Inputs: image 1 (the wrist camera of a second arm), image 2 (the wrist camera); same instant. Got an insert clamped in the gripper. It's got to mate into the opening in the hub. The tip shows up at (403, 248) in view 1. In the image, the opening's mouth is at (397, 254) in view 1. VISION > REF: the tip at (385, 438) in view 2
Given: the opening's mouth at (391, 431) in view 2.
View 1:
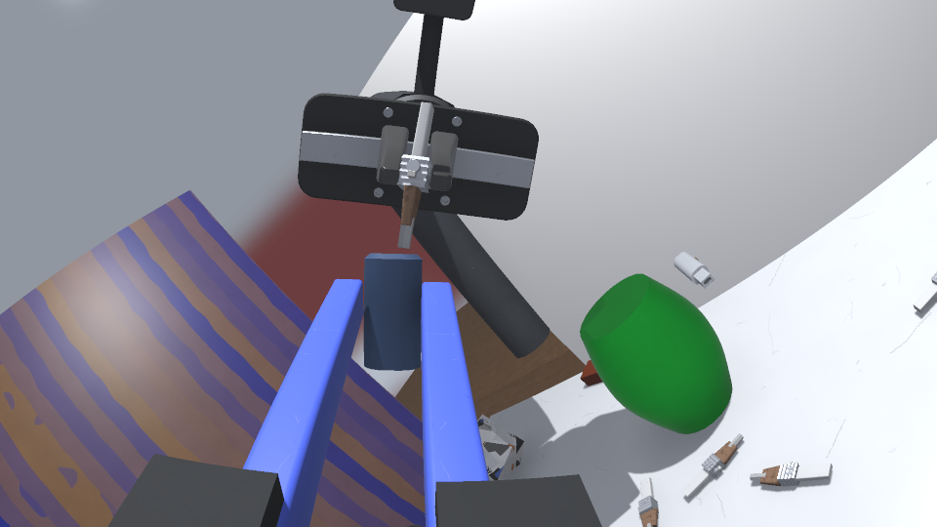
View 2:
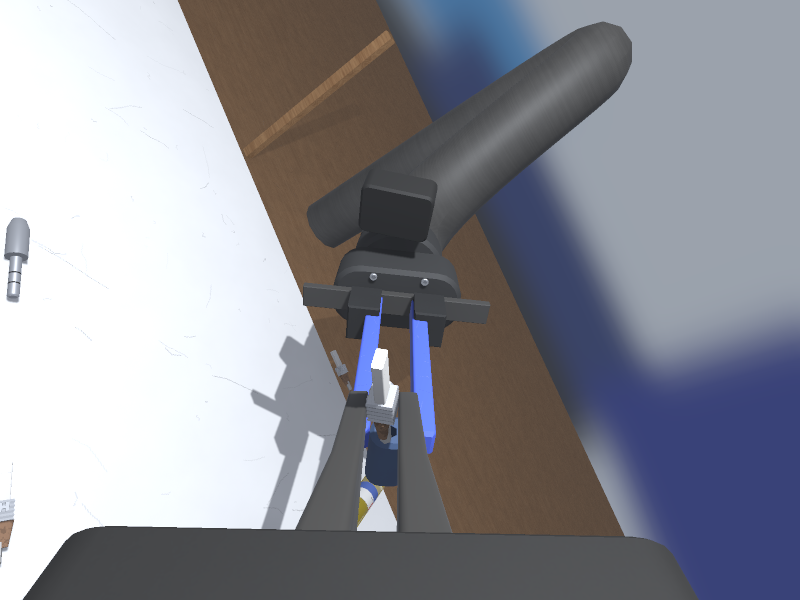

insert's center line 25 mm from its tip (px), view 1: (415, 176)
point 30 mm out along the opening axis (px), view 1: (400, 165)
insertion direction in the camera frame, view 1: [-0.02, 1.00, 0.00]
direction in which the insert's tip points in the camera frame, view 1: [-0.15, 0.99, -0.01]
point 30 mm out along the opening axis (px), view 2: (399, 390)
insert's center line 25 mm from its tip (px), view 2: (383, 404)
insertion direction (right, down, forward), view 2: [-0.11, 0.70, 0.71]
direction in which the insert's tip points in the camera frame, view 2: [0.02, 0.70, 0.71]
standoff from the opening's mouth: 0.002 m
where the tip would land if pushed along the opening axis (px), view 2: (385, 441)
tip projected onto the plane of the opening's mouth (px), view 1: (403, 254)
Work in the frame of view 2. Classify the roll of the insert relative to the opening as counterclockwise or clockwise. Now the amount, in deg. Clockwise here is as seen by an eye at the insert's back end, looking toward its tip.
11° clockwise
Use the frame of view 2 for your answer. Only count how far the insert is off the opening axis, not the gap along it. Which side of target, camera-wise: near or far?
Near.
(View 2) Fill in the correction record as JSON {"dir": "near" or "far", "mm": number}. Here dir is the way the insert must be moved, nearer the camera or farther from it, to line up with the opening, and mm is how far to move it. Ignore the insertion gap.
{"dir": "far", "mm": 5}
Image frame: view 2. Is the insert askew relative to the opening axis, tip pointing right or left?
right
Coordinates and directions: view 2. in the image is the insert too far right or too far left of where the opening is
too far left
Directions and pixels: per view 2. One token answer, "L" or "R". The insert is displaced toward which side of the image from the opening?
L
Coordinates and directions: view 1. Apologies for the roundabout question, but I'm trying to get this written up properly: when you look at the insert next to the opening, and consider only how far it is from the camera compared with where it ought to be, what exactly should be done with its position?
Move it closer to the camera
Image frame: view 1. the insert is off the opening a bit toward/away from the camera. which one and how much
away, 4 mm
